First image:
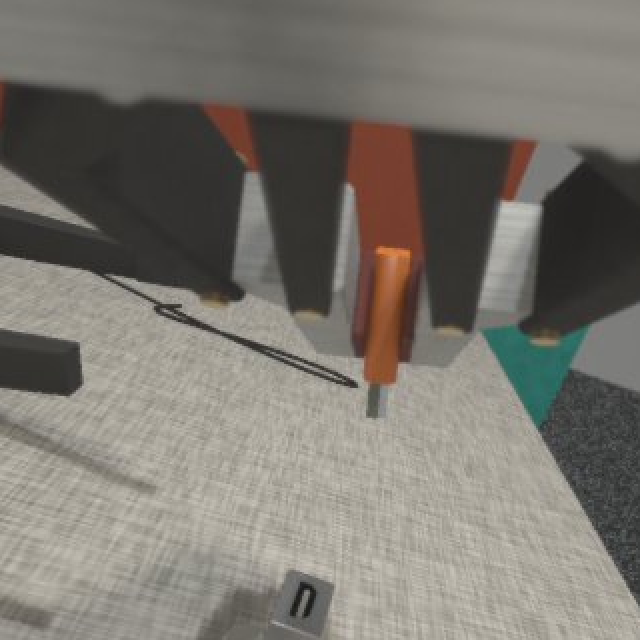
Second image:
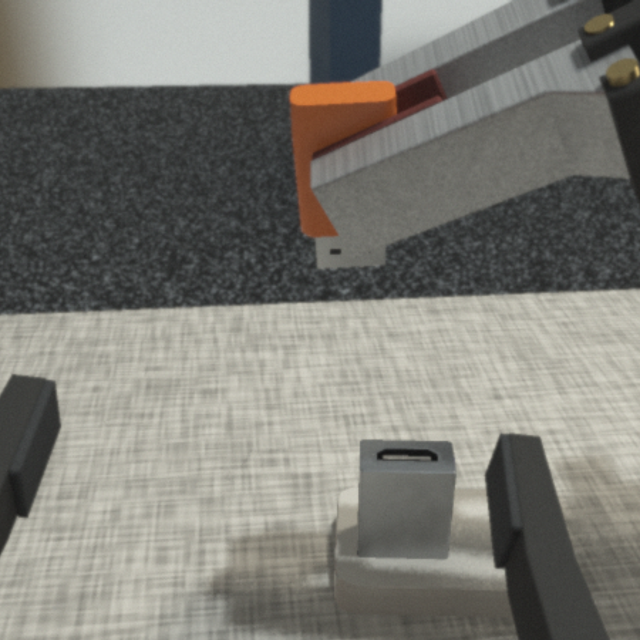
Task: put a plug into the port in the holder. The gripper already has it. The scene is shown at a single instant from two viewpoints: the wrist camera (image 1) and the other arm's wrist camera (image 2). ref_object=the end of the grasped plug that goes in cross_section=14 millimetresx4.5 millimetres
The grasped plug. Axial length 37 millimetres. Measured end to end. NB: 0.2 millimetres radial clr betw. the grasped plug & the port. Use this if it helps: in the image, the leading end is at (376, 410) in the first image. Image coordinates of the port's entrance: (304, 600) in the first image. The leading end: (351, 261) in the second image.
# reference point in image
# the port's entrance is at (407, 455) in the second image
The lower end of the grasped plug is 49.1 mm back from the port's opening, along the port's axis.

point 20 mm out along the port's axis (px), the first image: (329, 536)
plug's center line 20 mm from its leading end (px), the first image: (385, 328)
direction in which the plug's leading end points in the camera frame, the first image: [-0.11, 0.93, 0.34]
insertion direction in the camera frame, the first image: [-0.34, 0.85, 0.39]
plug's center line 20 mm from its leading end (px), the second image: (347, 177)
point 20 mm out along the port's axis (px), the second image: (411, 382)
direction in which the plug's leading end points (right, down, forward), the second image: [0.05, 0.68, 0.73]
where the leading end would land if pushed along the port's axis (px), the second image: (348, 453)
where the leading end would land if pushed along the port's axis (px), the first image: (315, 569)

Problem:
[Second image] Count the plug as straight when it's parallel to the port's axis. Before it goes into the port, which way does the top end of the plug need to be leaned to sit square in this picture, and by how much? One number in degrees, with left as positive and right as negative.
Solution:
-3°

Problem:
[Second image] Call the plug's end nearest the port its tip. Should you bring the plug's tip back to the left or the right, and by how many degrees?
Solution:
The left, 3°

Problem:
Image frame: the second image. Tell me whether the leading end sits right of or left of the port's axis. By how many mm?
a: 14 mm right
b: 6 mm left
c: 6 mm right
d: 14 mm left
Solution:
d

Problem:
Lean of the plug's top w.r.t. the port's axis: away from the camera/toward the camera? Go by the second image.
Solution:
toward

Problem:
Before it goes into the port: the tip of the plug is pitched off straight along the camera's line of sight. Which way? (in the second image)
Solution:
Away from the lens
